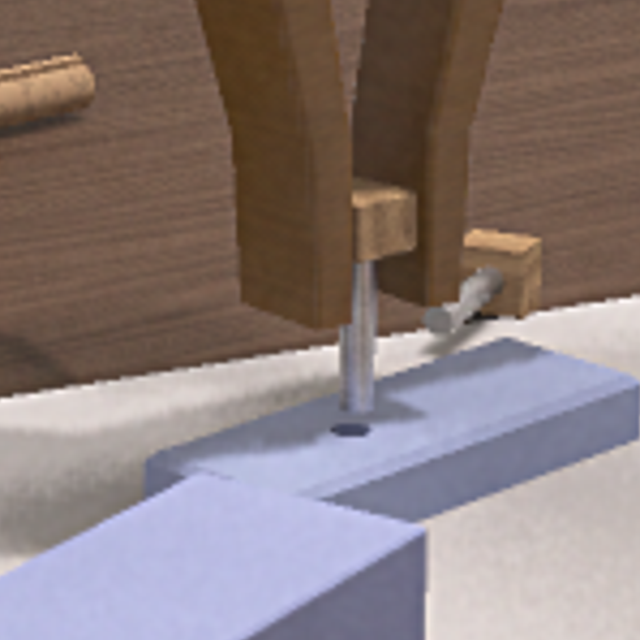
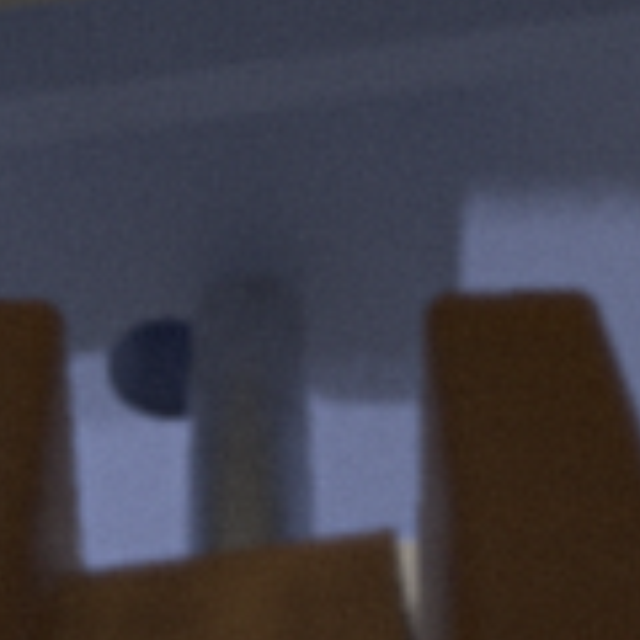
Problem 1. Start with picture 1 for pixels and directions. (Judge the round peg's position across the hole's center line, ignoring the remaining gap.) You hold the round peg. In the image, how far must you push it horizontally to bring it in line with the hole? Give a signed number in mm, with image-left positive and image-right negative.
+0.8 mm
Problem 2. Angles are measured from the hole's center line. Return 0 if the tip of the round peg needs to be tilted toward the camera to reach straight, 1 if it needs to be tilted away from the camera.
1
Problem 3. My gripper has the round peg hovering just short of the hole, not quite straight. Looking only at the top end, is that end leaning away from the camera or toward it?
Away from the camera.
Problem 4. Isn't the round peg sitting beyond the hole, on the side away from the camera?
Yes
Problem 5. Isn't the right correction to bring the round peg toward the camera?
Yes
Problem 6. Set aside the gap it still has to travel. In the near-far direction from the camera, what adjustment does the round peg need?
Move it nearer the camera.
